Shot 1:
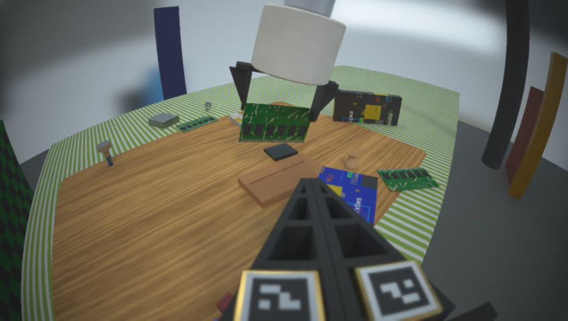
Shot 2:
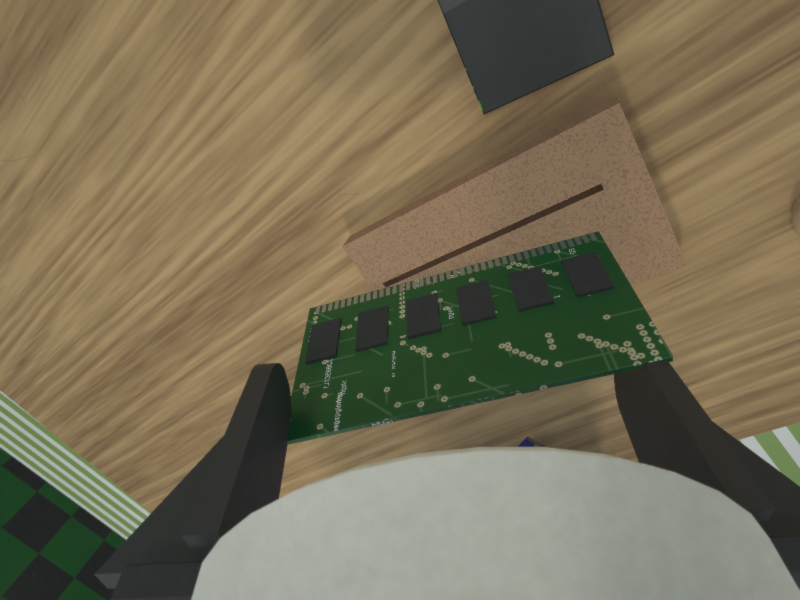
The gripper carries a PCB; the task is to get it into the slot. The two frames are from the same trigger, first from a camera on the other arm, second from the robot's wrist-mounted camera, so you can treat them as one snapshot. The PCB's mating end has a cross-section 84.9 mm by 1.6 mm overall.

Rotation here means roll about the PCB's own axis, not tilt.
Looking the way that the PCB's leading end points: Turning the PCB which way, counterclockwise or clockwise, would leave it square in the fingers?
clockwise
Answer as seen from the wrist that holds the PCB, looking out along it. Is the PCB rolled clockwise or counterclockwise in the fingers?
counterclockwise
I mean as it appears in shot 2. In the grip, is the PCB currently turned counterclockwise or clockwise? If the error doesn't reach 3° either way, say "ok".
counterclockwise
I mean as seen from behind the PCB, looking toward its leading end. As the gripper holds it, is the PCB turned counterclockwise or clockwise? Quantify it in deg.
counterclockwise, 13.7°
